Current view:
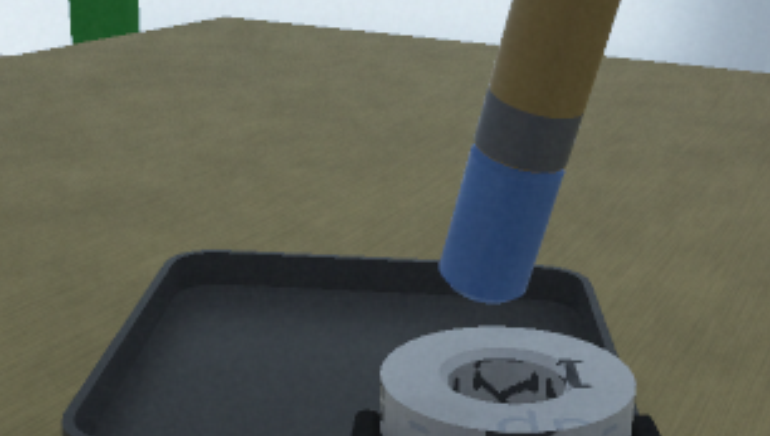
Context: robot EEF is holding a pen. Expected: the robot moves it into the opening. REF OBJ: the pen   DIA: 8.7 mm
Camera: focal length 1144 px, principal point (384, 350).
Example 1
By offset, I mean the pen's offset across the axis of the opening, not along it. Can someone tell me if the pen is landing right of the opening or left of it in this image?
It's landing left of it.
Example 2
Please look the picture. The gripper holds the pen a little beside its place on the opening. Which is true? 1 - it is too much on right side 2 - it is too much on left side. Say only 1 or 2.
2
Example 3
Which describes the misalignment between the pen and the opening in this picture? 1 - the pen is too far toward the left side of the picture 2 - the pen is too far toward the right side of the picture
1
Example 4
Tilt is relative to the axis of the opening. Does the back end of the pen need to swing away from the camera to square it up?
Yes
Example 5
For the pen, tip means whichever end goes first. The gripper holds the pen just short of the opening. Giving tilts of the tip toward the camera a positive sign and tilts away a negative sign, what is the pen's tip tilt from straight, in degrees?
-10°
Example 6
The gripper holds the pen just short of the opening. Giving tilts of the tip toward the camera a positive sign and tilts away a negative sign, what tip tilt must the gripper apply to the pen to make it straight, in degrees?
+10°
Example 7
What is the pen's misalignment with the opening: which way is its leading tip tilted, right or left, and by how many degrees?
Left, 13 degrees
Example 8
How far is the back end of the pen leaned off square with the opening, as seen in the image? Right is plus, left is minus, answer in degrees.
13°
